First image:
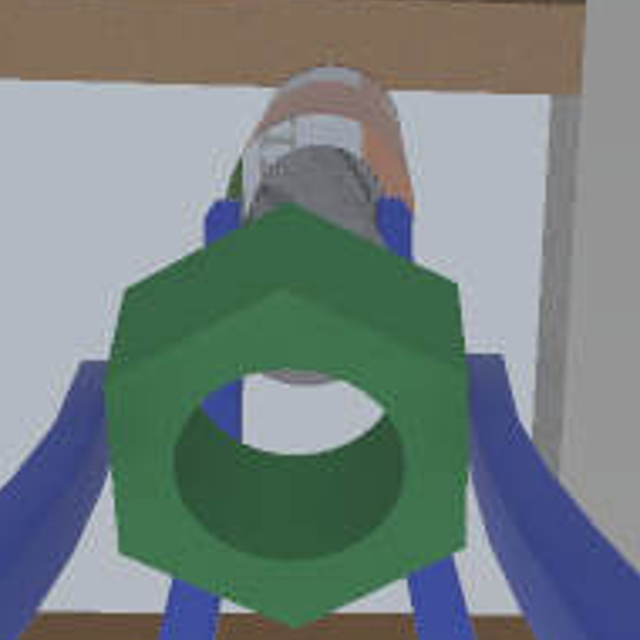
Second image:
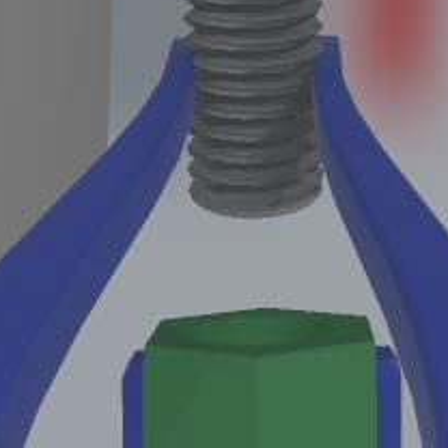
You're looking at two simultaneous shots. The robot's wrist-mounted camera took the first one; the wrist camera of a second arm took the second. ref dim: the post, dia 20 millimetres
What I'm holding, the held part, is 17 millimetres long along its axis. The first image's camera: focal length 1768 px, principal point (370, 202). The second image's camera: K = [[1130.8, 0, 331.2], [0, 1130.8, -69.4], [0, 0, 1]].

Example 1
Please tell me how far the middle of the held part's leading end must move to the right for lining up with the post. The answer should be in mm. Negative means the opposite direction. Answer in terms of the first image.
1
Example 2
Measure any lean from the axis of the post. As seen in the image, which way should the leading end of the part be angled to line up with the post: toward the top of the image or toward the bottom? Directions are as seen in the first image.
bottom
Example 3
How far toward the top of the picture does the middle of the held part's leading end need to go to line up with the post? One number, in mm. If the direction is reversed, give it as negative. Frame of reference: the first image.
2
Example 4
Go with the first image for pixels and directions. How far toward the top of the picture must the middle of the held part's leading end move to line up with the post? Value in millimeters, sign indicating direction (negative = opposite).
2
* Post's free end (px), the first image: (305, 302)
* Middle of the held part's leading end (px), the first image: (294, 367)
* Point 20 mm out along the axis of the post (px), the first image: (299, 343)
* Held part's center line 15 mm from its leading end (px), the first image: (290, 455)
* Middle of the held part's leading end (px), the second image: (262, 329)
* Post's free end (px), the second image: (256, 192)
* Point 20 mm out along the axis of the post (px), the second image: (259, 320)
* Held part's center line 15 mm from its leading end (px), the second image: (262, 437)
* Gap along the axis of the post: 20 mm
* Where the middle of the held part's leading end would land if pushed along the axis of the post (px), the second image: (259, 198)
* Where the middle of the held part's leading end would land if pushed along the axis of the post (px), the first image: (301, 322)
